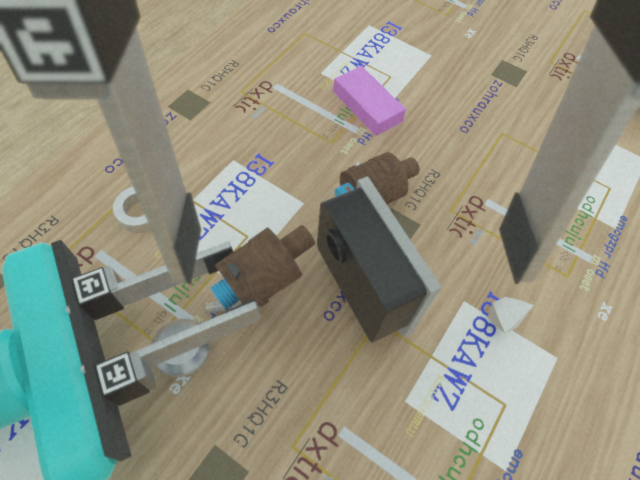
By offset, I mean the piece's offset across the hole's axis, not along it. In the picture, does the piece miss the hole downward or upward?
It misses upward in the picture.

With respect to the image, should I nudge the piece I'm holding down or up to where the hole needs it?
down

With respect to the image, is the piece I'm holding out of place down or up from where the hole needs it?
up

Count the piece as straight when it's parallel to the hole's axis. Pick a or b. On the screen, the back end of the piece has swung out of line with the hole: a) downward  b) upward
a

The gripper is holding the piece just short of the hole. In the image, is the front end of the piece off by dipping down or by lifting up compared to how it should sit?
up

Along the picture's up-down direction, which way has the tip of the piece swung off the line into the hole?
Upward

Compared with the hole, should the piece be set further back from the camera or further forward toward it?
Further forward

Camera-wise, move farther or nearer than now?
Nearer

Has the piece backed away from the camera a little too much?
Yes

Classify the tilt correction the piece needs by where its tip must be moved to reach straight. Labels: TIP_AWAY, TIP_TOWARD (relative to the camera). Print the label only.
TIP_AWAY
